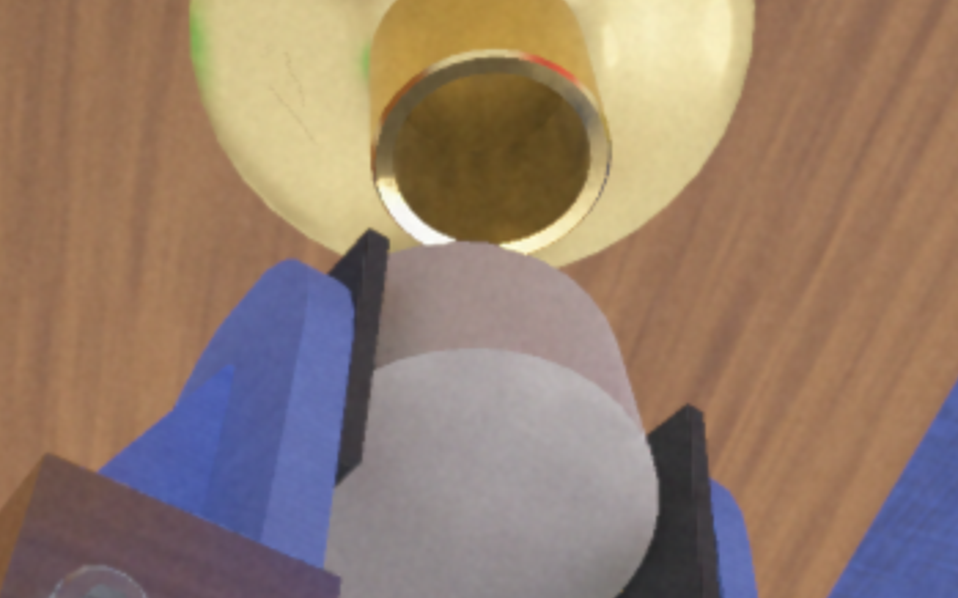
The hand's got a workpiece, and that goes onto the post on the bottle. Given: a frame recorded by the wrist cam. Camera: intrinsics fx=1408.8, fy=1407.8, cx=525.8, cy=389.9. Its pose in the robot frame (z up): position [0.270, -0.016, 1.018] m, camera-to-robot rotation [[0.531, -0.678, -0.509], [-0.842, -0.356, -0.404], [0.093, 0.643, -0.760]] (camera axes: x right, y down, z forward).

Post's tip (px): (492, 163)
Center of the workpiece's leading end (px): (455, 393)
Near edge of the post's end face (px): (482, 57)
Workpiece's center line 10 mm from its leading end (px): (462, 462)
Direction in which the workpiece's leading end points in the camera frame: [-0.10, -0.52, 0.85]
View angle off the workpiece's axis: 32 deg
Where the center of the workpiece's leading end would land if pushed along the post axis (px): (441, 227)
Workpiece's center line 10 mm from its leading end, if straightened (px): (462, 478)
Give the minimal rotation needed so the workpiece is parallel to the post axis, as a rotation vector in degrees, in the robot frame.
[4, -7, 0]
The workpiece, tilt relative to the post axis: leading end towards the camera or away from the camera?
Away
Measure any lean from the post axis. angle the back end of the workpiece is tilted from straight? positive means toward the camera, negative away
+9°
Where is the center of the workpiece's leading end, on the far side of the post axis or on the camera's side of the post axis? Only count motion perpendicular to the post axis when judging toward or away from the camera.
Far side
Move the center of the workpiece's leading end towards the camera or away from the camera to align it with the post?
Towards
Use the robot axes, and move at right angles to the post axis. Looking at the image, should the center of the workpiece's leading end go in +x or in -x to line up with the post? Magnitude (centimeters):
0.83 cm +x
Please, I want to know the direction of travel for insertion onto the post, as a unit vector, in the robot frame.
[0.00, 0.00, -1.00]
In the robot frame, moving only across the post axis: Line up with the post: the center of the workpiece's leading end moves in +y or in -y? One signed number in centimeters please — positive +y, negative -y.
-0.06
